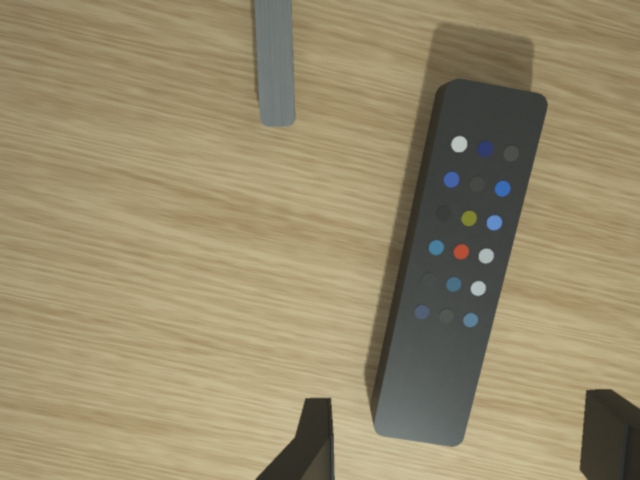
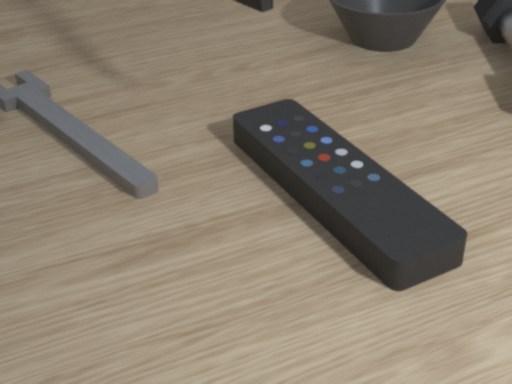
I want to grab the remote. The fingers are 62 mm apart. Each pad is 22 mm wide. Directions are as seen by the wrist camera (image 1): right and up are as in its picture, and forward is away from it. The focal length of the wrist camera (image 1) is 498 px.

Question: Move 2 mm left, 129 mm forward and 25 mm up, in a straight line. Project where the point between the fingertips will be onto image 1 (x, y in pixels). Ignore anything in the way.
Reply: (384, 285)

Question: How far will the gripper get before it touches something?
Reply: About 116 mm

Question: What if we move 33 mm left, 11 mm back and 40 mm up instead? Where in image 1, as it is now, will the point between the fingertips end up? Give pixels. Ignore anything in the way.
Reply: (322, 274)

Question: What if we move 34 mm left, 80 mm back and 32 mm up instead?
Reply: (314, 419)
